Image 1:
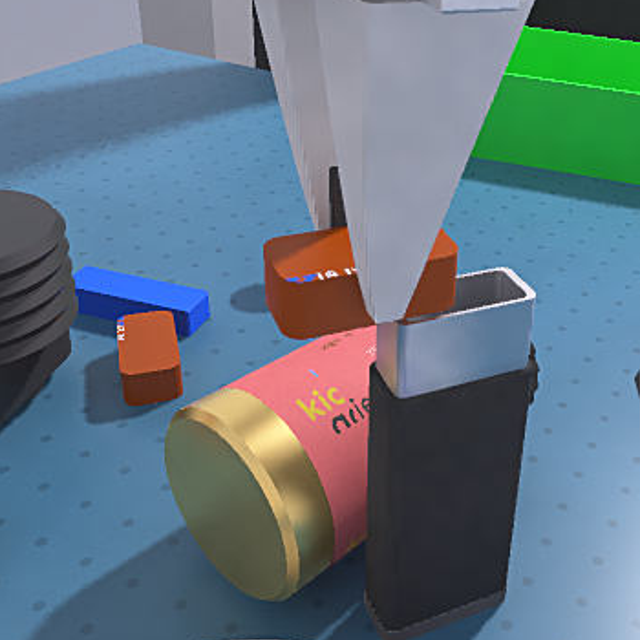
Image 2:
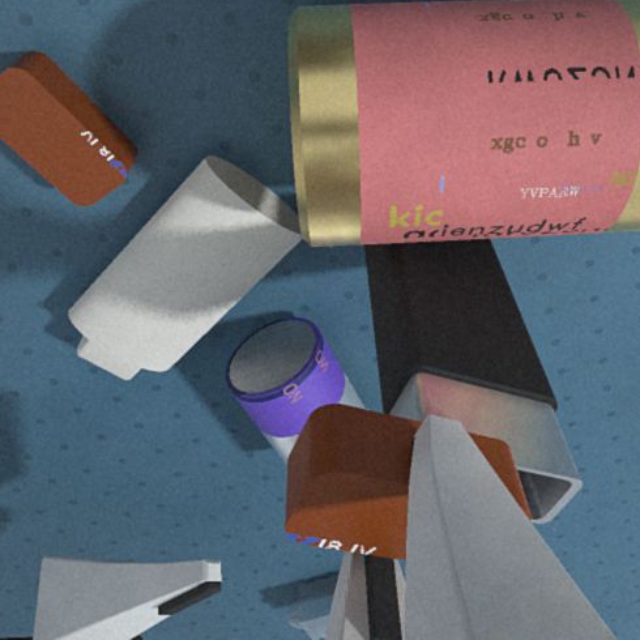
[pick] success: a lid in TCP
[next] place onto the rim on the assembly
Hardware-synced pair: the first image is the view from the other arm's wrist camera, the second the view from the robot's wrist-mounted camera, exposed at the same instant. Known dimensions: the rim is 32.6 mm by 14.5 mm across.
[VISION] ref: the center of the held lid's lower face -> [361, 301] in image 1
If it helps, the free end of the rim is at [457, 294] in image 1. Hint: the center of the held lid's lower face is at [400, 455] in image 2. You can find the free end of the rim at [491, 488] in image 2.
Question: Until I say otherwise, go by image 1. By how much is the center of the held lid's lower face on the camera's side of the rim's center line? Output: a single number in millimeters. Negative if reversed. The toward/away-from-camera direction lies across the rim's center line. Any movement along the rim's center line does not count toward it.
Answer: 4.8

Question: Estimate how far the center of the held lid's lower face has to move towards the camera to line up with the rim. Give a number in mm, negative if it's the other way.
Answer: -4.8

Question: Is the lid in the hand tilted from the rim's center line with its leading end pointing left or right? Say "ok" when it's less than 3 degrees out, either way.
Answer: ok

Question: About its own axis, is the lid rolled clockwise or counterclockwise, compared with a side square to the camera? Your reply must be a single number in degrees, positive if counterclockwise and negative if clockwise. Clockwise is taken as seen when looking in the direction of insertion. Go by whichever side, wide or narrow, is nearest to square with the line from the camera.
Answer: 21

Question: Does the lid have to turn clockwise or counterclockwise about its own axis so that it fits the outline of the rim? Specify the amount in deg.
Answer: 0 degrees

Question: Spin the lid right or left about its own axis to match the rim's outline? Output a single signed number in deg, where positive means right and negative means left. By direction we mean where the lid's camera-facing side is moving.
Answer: 0

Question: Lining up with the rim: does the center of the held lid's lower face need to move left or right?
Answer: right

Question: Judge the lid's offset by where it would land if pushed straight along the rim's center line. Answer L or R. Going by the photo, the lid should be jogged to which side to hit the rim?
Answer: R

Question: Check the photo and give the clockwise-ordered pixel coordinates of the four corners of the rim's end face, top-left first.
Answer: [373, 291], [507, 265], [539, 297], [400, 327]

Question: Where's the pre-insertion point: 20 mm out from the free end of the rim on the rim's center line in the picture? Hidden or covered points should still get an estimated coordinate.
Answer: [463, 210]

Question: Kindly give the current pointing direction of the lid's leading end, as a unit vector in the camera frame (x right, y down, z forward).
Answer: [-0.09, 0.88, 0.46]

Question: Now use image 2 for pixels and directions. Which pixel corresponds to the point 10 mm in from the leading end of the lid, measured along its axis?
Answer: [407, 507]

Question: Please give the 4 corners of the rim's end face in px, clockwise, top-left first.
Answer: [428, 447], [587, 481], [547, 525], [395, 496]

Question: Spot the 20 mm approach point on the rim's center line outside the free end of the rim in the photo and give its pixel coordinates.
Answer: [520, 598]

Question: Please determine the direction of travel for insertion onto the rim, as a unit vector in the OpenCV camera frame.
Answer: [-0.07, -0.56, 0.82]

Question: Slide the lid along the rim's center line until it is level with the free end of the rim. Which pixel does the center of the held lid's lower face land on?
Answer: [400, 454]

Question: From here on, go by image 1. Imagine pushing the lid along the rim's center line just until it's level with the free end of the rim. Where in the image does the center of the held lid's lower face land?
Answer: [361, 302]

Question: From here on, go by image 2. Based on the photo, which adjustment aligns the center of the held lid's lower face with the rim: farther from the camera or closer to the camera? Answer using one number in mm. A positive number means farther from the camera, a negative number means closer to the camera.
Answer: 14.4
